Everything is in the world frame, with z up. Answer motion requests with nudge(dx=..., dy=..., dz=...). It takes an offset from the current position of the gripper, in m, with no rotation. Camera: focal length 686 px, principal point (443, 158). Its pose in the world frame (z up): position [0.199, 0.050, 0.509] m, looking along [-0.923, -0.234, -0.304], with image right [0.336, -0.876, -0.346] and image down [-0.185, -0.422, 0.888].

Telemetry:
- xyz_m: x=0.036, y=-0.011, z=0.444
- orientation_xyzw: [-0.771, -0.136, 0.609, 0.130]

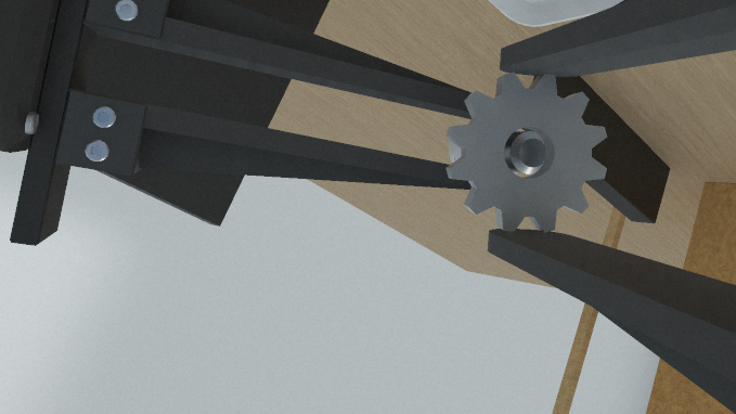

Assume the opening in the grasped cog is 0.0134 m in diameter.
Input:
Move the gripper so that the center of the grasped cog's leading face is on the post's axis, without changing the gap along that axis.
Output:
nudge(dx=0.000, dy=-0.004, dz=-0.002)
